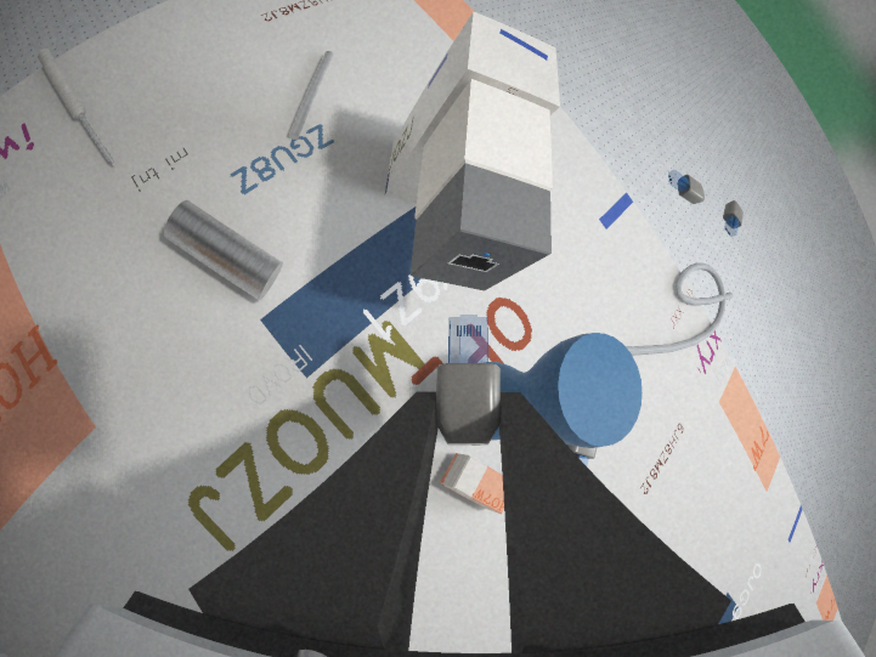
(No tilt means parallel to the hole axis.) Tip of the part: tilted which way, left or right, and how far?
2° to the left

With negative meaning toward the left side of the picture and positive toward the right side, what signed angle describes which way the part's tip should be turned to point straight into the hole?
+2°

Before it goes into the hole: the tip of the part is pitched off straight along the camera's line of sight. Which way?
Away from the lens

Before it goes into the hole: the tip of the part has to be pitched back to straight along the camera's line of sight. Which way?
Toward the lens

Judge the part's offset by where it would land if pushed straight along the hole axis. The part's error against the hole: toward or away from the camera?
Away

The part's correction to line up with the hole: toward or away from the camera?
Toward

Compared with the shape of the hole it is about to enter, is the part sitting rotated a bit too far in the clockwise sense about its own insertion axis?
No
